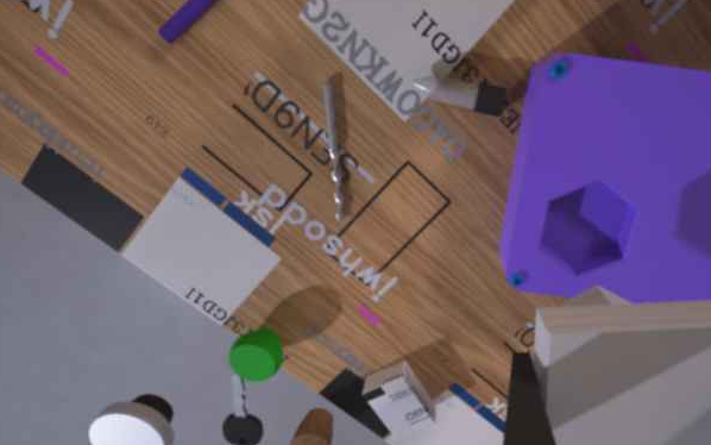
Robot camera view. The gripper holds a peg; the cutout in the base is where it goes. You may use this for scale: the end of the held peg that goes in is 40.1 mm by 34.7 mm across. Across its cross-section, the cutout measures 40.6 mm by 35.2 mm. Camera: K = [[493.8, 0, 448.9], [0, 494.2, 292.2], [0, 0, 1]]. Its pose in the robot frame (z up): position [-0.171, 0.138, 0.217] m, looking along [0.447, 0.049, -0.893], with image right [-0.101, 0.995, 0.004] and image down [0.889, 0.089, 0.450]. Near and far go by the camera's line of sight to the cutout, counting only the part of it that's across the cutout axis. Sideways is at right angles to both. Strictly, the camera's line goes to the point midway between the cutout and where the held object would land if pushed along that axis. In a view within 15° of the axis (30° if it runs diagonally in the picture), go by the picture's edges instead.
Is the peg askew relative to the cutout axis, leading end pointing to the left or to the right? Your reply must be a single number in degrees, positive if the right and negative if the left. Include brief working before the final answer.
Leading end at (590, 333)
30 mm back along its center line: (619, 379)
If it were straight, that would be at (614, 382)
The difference has a component of 5.4 px to the right
At about 3.25 px/mm, that's 5.4 / 3.25 = 1.7 mm
Its rear end leans asin(1.7 / 30) = 3° that way, so its leading end points to the left
Answer: -3
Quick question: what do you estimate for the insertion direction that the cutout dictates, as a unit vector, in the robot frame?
[0.00, 0.00, -1.00]
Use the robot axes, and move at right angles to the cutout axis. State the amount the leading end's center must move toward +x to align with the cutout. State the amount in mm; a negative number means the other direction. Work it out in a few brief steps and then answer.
Move to the right ≈ 19.0 mm, along [-0.64, 0.77, 0.00]
Move away from the viewer ≈ -20.9 mm, along [0.77, 0.64, 0.00]
x: 19.0 × -0.64 + -20.9 × 0.77 = -28.3 mm
Answer: -28.3
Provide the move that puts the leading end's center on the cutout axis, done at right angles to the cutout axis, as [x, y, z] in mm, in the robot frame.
[-28.2, 1.3, 0.0]
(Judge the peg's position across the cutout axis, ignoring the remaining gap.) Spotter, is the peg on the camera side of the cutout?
No
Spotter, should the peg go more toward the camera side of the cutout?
Yes
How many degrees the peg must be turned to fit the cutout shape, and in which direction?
8° clockwise
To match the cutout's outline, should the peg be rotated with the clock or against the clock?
with
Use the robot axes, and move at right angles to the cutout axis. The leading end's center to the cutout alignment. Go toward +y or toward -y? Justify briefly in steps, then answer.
Move to the right ≈ 19.0 mm, along [-0.64, 0.77, 0.00]
Move away from the viewer ≈ -20.9 mm, along [0.77, 0.64, 0.00]
y: 19.0 × 0.77 + -20.9 × 0.64 = 1.3 mm
Answer: +y
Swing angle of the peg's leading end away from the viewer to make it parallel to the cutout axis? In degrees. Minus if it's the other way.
0
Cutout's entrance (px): (588, 231)
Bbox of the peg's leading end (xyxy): [545, 289, 635, 373]
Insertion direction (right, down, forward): [0.00, -0.45, 0.89]
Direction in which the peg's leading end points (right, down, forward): [-0.05, -0.42, 0.91]
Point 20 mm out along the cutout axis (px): (602, 249)
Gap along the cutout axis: 32.8 mm
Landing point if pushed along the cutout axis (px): (570, 293)
